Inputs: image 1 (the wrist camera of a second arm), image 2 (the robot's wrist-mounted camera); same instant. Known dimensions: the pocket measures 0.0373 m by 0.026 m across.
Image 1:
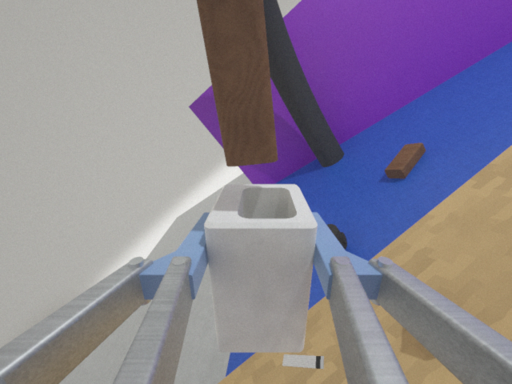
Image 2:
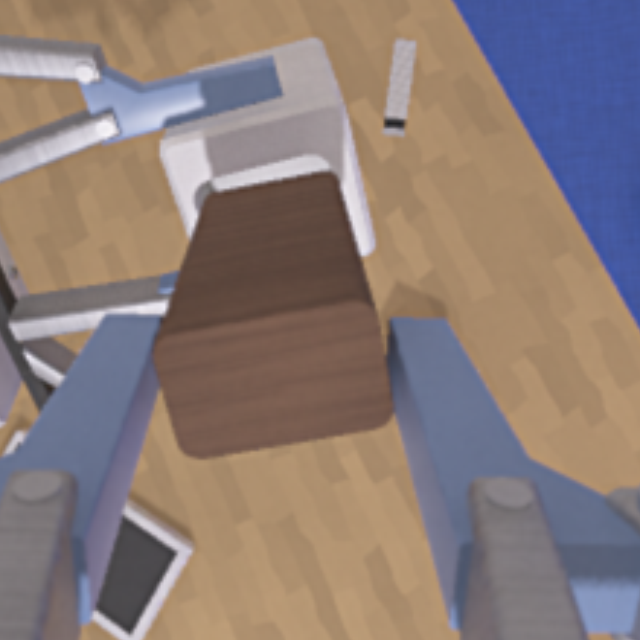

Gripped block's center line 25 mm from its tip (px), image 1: (247, 99)

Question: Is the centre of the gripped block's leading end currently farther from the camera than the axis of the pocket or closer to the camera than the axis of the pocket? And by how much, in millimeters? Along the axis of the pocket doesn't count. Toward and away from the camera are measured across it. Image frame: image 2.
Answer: 6.3 mm closer
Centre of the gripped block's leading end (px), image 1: (254, 156)
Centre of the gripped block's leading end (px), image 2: (277, 223)

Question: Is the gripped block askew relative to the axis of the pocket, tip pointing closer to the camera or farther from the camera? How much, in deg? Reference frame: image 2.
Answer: 7 deg farther
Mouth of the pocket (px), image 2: (269, 212)

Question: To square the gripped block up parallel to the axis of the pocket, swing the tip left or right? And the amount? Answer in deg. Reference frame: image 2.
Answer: 1 deg left
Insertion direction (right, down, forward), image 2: [-0.02, -0.45, 0.89]
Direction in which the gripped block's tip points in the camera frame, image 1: [0.12, 0.93, 0.35]
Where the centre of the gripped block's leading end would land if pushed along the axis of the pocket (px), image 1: (255, 197)
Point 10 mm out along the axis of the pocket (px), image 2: (269, 228)

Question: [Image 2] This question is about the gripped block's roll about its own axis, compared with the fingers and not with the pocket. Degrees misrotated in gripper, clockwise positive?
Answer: -12°

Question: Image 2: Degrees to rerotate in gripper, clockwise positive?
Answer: +12°

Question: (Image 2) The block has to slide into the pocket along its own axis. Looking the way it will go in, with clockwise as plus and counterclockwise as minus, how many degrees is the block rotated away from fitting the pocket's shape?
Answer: +3°

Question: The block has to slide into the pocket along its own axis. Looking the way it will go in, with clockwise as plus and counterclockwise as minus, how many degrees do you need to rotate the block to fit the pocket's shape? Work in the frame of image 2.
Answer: -3°
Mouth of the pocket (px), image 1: (266, 200)
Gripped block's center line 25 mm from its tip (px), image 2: (276, 260)
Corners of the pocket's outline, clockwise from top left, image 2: (187, 185), (326, 150), (347, 238), (216, 269)
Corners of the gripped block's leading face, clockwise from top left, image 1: (237, 152), (276, 148), (278, 162), (225, 167)
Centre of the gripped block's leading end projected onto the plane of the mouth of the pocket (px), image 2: (275, 190)
